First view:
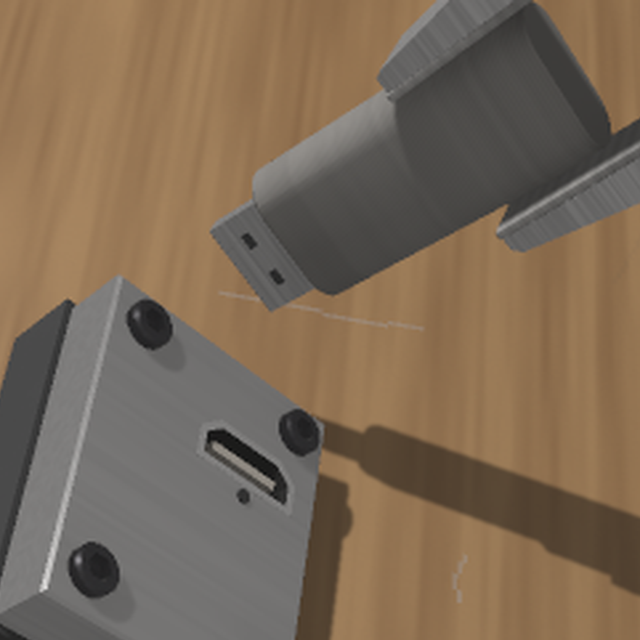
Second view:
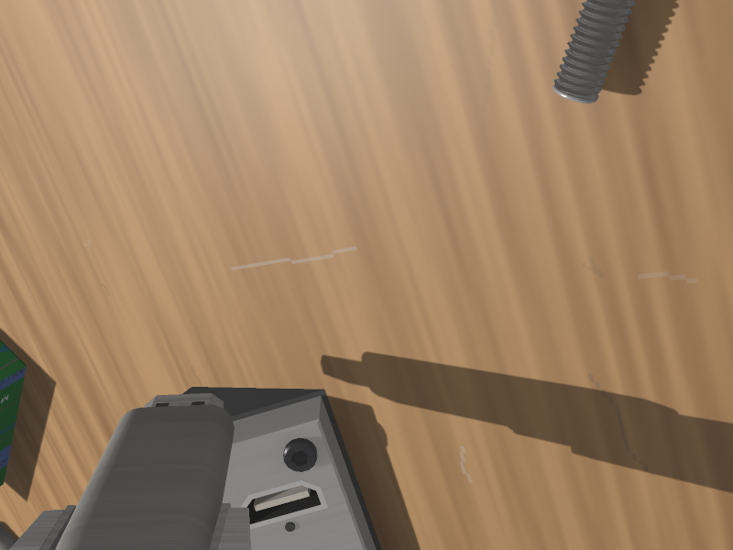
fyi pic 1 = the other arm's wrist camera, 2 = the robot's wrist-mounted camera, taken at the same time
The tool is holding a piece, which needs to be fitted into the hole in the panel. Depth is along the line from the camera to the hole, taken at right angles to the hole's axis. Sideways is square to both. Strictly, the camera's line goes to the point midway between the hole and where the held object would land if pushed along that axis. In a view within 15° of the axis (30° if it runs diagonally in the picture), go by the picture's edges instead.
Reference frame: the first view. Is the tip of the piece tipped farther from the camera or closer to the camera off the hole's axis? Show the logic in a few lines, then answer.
Tip at (244,264)
30 mm back along its center line: (430,155)
If it were straight, that would be at (418,143)
The difference has a component of 4.3 px farther from the camera
At about 4.08 px/mm, that's 4.3 / 4.08 = 1.1 mm
Its back end leans asin(1.1 / 30) = 2° that way, so its tip points closer to the camera
So: closer
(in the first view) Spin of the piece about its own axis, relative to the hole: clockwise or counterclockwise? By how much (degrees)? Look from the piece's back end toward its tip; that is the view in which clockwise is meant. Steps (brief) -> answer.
Across its tip, its midline runs from (213,223) to (275,304)
Matched to the hole, that would run from (209,233) to (278,294)
So it's rolled about 17° clockwise
So: clockwise, 17 degrees
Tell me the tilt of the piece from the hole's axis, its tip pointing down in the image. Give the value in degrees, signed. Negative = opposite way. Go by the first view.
-4
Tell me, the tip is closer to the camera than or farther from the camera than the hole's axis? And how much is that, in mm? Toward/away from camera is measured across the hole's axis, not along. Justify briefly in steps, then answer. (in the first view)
The first view: tip at (244,264), hole at (248,463)
The second view: tip at (184,404), hole at (281,503)
Let g be the gap along the axis, d the offset away from the first view's camera, and s the offset downward in the first view
s ≈ -22.6 mm
In the first view it looks 12.1 mm out along the axis: 0.78 g + 0.62 d + 0.05 s = 12.1
In the second view it looks -14.6 mm out along the axis: 0.57 g - 0.81 d + 0.12 s = -14.6
Solving: g = 3.4 mm, d = 17.1 mm
So: farther, 17.1 mm
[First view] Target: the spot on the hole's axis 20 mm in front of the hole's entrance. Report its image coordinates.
(364,400)
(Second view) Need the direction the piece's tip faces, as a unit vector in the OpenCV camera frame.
[-0.09, -0.27, 0.96]
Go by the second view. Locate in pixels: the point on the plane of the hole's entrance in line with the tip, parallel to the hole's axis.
(188,396)
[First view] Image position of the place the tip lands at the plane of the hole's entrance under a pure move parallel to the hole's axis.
(228,275)
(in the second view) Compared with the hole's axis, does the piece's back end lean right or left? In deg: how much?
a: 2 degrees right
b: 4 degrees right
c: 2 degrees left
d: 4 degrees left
b
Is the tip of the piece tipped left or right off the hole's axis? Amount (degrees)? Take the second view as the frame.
left, 4 degrees
